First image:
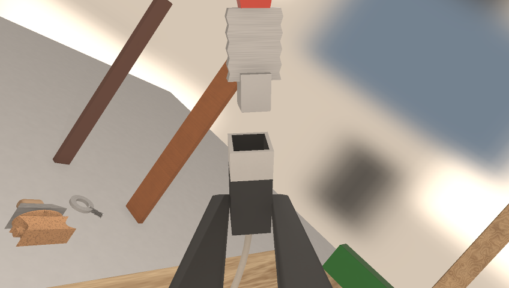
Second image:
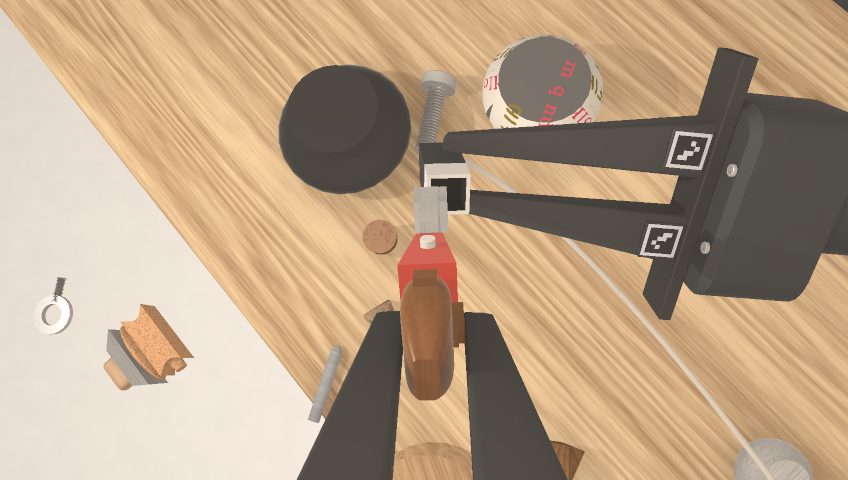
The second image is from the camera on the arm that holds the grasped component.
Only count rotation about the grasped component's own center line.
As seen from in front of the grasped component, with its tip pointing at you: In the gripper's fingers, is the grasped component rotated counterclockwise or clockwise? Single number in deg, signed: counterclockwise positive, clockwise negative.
-3
